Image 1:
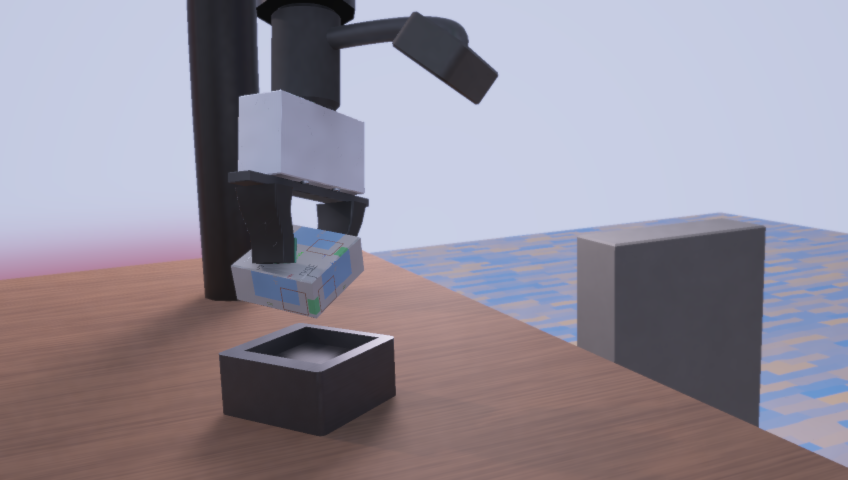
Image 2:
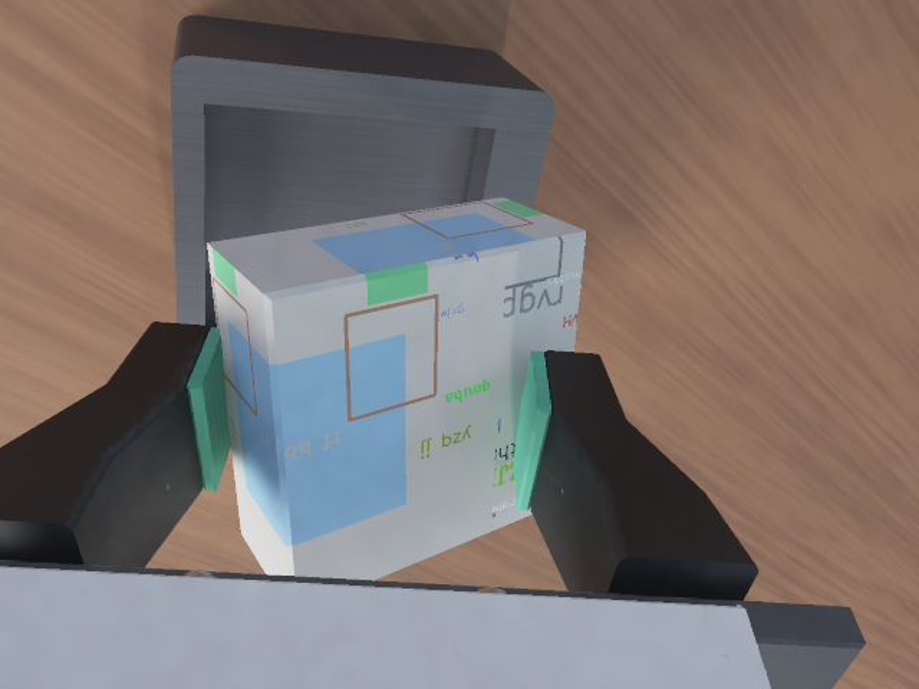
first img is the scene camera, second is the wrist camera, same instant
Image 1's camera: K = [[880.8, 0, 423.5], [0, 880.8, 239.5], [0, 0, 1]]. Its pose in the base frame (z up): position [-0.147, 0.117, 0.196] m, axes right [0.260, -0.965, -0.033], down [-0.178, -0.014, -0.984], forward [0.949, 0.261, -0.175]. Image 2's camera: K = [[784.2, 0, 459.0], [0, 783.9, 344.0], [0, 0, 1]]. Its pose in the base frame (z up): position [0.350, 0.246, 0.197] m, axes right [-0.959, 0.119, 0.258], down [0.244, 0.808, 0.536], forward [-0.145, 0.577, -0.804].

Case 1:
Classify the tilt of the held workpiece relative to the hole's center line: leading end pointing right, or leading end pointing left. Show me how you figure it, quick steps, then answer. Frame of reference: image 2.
Leading end at (371,361)
20 mm back along its center line: (426,408)
If it were straight, that would be at (391,427)
The difference has a component of 39.1 px right
At about 5.93 px/mm, that's 39.1 / 5.93 = 6.6 mm
Its rear end leans asin(6.6 / 20) = 19° that way, so its leading end points left
Answer: left

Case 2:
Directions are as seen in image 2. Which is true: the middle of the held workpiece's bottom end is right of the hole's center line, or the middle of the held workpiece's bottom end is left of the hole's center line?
left

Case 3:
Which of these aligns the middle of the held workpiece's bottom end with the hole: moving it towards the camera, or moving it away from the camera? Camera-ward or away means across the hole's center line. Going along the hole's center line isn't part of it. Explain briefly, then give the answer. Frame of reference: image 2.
Image 2: leading end at (371,361), hole at (345,249)
Image 1: leading end at (302,285), hole at (312,343)
Let g be the gap along the axis, d the offset away from image 2's camera, and s the offset to the right in image 2
s ≈ -1.7 mm
In image 2 it looks 21.4 mm out along the axis: 0.45 g + 0.89 d + 0.01 s = 21.4
In image 1 it looks 36.1 mm out along the axis: 0.96 g + 0.09 d - 0.27 s = 36.1
Solving: g = 36.6 mm, d = 5.6 mm
Answer: towards

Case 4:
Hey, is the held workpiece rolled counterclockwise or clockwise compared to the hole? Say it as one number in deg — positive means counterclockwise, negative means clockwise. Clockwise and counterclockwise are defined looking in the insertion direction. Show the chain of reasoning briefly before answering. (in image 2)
Across its leading end, its midline runs from (228,398) to (490,331)
Matched to the hole, that would run from (228,386) to (489,341)
So it's rolled about 5° counterclockwise
Answer: 5
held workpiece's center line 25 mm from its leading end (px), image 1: (296,250)
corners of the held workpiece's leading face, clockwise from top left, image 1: (239,300), (289,256), (362,271), (316,318)
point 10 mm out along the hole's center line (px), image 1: (311,328)
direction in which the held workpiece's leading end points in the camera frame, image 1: [0.06, 0.87, 0.49]
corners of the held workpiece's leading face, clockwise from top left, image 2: (211,245), (496,200), (484,443), (243,526)
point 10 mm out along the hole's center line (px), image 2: (352,270)
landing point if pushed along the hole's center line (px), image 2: (344,272)
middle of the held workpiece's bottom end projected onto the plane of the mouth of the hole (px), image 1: (305,342)

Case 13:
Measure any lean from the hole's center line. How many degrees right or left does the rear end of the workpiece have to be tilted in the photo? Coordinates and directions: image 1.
4° right.

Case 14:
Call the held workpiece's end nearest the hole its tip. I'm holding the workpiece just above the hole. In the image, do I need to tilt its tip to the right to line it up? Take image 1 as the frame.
No
